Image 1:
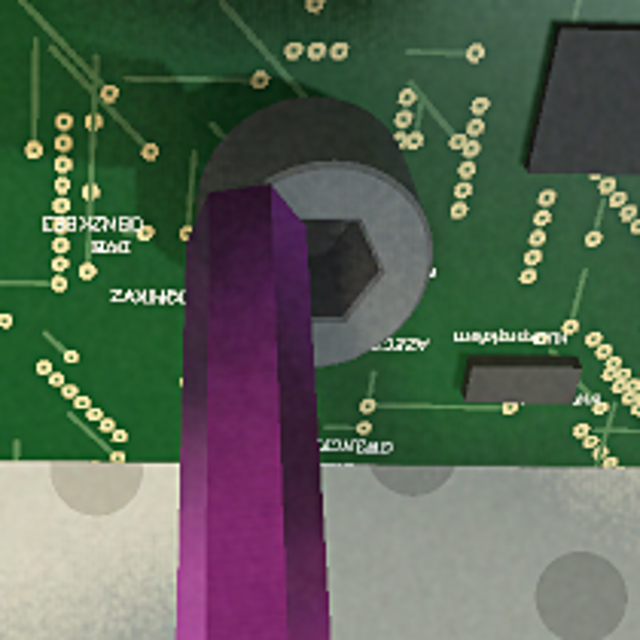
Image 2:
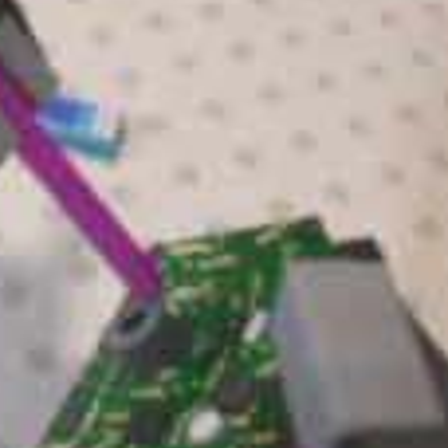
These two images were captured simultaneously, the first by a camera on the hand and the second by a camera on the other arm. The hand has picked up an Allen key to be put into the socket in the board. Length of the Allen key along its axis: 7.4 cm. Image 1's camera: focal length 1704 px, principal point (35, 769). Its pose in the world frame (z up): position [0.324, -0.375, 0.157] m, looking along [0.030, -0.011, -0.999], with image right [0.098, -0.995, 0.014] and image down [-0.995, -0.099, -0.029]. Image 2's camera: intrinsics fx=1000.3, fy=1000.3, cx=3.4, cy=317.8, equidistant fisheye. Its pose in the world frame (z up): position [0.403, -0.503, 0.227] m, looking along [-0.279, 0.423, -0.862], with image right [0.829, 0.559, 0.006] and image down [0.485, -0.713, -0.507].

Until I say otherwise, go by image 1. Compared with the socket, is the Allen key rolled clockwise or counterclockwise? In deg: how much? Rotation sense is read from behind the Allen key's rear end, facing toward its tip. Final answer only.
counterclockwise, 12°
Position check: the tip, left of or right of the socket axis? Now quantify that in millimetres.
left, 4 mm
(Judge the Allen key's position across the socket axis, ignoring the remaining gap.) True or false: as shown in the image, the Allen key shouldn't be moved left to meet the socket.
True
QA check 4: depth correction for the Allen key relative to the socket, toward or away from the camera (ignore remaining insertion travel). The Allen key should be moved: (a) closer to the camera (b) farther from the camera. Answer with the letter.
b
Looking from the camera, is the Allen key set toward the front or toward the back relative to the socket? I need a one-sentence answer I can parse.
It is set toward the front.
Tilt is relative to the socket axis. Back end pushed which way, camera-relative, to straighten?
Toward the camera.
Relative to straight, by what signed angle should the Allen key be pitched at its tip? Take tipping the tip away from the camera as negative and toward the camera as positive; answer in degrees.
-2°
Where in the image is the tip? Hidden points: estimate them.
(245, 231)
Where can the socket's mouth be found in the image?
(319, 271)
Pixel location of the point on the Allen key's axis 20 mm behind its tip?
(248, 405)
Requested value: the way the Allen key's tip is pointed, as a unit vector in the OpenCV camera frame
[0.07, -0.75, 0.66]
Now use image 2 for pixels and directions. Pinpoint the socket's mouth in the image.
(133, 320)
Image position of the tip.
(151, 290)
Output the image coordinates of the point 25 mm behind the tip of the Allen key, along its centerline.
(83, 207)
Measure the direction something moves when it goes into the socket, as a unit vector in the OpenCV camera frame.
[0.63, 0.65, 0.42]
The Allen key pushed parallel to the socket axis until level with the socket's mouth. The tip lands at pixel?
(158, 298)
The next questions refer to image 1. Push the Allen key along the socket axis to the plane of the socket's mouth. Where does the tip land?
(242, 213)
